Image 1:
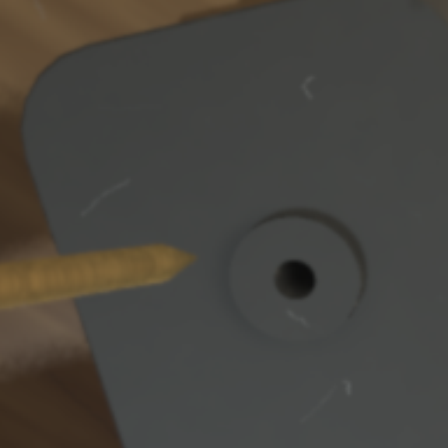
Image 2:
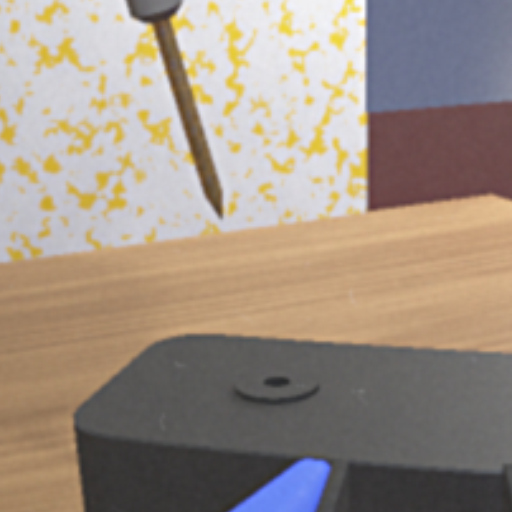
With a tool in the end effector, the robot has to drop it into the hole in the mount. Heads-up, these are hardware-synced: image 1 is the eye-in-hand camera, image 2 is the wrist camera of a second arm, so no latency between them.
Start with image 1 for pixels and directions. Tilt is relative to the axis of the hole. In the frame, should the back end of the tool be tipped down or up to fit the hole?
down

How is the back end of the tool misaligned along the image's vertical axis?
Tilted up

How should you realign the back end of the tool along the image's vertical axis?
Tilt it down

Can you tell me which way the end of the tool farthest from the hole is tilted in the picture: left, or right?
Left

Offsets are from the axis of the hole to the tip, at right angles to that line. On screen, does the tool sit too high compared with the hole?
Yes

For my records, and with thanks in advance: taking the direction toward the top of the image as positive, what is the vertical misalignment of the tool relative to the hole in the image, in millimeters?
+10.2 mm

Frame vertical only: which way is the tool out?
Toward the top
